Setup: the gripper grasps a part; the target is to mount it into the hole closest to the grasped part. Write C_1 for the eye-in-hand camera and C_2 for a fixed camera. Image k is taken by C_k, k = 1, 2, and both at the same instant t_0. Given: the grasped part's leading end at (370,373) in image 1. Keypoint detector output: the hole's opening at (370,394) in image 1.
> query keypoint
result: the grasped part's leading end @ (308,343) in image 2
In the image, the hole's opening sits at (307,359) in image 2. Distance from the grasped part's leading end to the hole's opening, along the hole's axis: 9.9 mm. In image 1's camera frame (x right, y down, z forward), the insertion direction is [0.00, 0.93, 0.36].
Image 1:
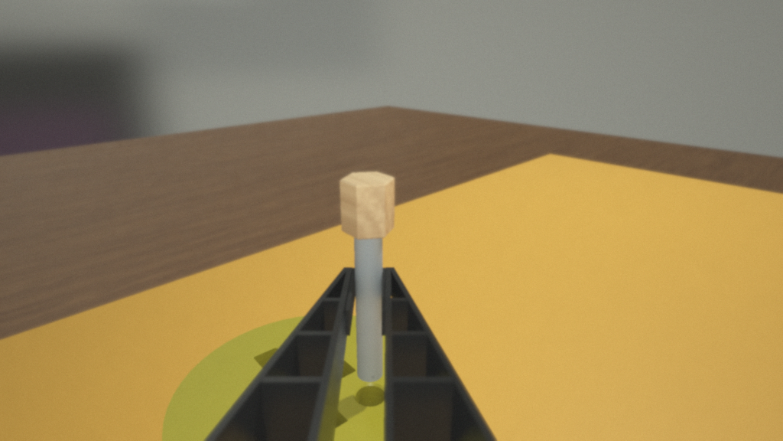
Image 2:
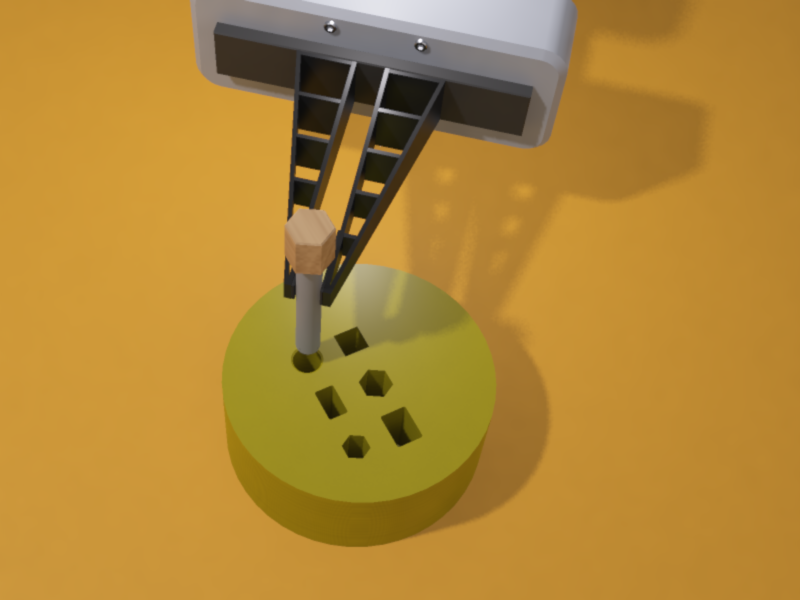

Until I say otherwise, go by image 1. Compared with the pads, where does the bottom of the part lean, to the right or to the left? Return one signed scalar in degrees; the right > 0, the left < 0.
0

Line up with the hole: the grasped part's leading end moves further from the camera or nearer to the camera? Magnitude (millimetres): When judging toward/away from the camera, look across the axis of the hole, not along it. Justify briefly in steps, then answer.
Image 1: bottom at (370,373), hole at (370,394)
Image 2: bottom at (308,343), hole at (307,359)
Let g be the gap along the axis, d the offset away from image 1's camera, and s the offset to the right in image 1
s ≈ 0.0 mm
In image 1 it looks 6.9 mm out along the axis: 0.75 g + 0.67 d = 6.9
In image 2 it looks 5.7 mm out along the axis: 0.51 g - 0.85 d + 0.15 s = 5.7
Solving: g = 9.9 mm, d = -0.8 mm
So: further, 0.8 mm
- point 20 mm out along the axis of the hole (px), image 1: (369,347)
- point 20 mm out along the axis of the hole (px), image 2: (307,330)
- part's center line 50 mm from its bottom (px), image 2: (309,264)
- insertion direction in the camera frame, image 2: [-0.08, 0.55, 0.83]
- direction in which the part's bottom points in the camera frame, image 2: [-0.07, 0.55, 0.83]
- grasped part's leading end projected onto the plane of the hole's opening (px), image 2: (307,357)
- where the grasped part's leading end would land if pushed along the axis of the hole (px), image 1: (370,395)
